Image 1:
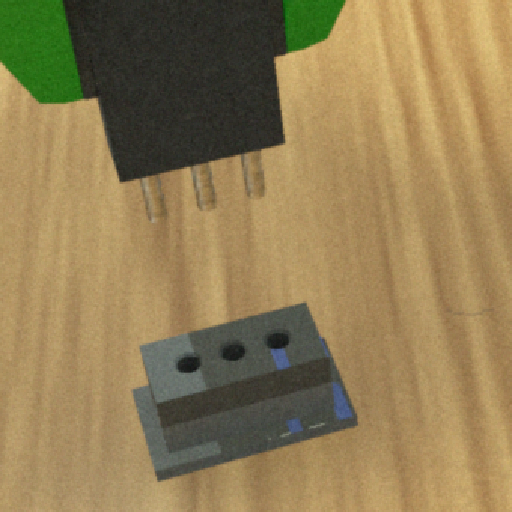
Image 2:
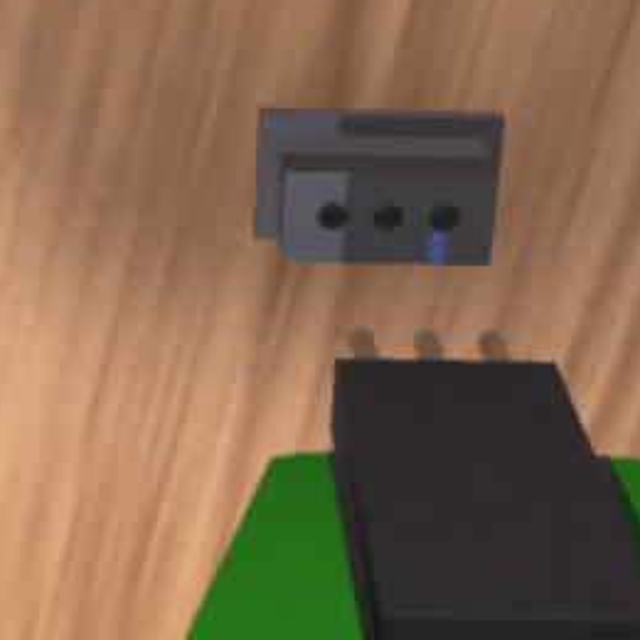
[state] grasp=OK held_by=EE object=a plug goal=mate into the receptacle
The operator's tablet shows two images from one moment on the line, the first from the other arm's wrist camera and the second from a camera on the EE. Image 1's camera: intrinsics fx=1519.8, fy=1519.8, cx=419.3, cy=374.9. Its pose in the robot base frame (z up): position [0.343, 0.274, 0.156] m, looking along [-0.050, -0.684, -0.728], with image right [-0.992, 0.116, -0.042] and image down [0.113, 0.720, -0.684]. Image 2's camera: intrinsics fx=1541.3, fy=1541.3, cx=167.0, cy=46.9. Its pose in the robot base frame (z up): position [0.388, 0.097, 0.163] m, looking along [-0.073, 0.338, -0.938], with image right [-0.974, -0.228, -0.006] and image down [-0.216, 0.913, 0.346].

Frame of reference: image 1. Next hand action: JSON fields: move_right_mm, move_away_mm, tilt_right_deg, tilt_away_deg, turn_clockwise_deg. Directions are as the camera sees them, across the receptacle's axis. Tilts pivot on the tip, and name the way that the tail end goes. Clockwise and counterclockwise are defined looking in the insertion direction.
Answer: {"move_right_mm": -0.2, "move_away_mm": 0.0, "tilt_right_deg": 0, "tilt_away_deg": 0, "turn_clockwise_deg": 0}
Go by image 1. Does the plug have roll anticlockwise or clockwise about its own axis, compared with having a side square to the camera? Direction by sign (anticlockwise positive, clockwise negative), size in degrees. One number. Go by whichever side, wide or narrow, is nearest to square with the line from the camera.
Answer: 7
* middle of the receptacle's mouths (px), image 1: [233, 351]
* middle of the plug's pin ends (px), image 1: [207, 204]
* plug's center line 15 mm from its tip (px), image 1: [185, 82]
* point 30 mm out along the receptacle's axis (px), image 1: [192, 134]
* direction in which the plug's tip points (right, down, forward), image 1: [0.04, 0.68, 0.73]
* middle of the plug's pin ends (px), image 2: [425, 340]
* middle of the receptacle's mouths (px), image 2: [389, 219]
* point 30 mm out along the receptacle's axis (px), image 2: [441, 403]
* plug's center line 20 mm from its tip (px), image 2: [472, 498]
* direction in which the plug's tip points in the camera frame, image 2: [0.00, -0.35, 0.94]
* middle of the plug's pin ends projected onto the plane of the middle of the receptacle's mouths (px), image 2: [390, 219]
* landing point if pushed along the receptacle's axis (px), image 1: [234, 350]
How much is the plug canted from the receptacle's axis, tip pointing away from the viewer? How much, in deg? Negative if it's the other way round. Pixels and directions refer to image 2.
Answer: 0
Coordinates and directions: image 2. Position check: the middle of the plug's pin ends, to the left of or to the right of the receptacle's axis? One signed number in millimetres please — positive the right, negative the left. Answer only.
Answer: 0
